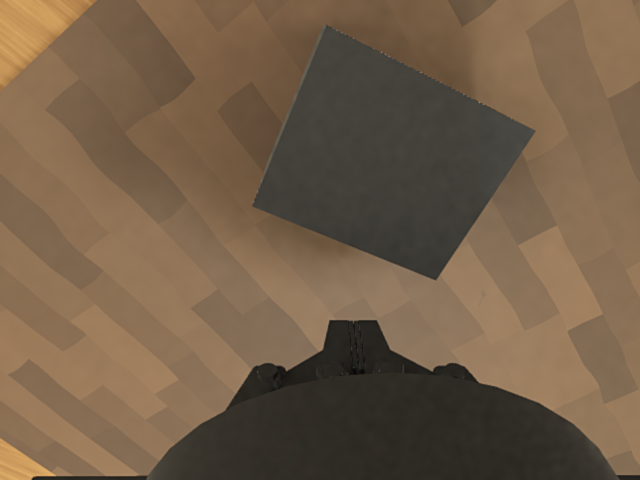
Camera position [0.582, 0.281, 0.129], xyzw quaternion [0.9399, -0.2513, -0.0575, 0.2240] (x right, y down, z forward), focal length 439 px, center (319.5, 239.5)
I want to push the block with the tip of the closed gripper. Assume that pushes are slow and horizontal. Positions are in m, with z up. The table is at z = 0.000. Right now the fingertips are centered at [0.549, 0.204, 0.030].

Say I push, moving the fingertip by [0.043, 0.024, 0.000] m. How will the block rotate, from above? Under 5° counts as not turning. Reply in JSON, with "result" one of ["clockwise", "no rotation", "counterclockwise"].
{"result": "counterclockwise"}

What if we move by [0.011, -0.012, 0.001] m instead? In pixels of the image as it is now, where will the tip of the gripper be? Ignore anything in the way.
[407, 360]

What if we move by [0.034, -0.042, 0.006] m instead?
[522, 410]

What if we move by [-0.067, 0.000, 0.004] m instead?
[163, 438]

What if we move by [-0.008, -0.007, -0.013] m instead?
[338, 342]

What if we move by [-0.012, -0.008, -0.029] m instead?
[328, 319]
